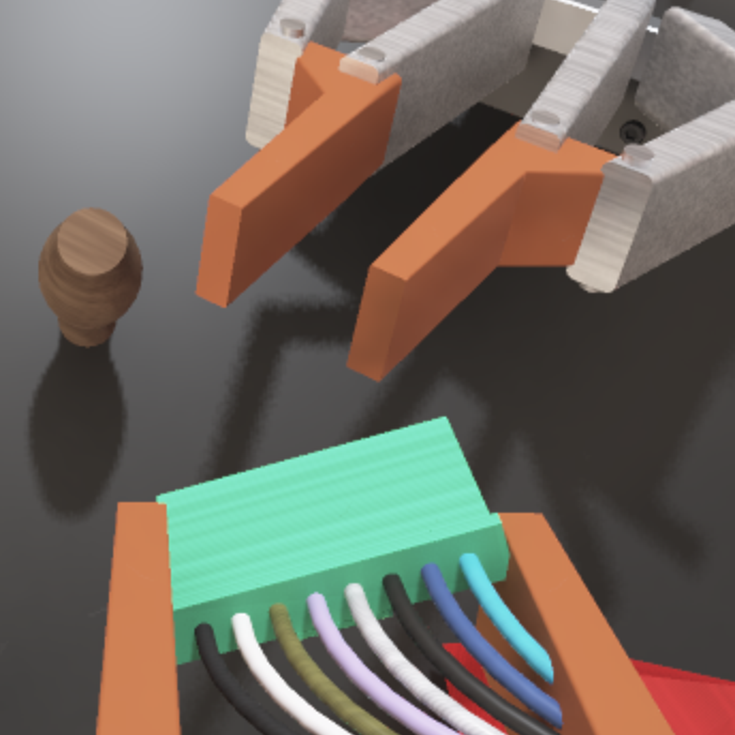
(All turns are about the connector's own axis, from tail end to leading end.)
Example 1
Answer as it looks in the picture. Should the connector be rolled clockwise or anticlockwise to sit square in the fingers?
Clockwise
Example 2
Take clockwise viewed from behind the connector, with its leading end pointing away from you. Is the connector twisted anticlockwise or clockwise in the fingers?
Anticlockwise
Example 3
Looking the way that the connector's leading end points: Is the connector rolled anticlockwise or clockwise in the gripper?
Anticlockwise
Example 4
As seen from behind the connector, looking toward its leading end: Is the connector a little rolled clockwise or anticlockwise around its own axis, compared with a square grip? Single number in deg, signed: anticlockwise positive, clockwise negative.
+20
